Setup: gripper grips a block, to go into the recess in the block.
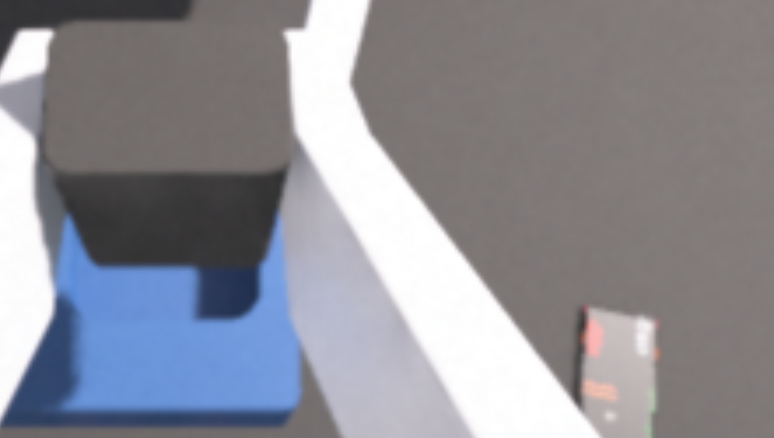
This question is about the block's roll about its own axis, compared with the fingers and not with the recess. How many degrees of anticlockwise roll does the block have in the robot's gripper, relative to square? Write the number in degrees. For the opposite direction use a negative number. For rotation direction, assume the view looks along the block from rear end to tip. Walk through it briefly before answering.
Across its tip, its midline runs from (85, 208) to (269, 208)
Square in the fingers, that would run from (85, 208) to (269, 208)
So it's rolled about 0°
Answer: 0
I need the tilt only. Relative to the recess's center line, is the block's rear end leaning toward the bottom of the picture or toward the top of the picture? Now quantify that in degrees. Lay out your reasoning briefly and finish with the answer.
Tip at (177, 208)
30 mm back along its center line: (172, 144)
If it were straight, that would be at (171, 132)
The difference has a component of 11.5 px toward the bottom of the picture
At about 10.92 px/mm, that's 11.5 / 10.92 = 1.1 mm
Its rear end leans asin(1.1 / 30) = 2° that way, so its tip points toward the top of the picture
Answer: Down, 2°
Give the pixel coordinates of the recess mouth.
(166, 252)
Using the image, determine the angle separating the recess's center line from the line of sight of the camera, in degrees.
11°
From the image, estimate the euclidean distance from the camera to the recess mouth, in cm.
19.0 cm
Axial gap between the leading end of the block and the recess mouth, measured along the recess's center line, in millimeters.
Hard to tell from nearly end-on: probably 17 to 37 mm. A look from the side would settle it.
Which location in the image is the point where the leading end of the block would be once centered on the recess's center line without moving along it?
(160, 204)
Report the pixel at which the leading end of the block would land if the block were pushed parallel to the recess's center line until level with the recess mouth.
(181, 256)
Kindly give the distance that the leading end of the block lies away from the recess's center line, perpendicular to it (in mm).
2.0 mm
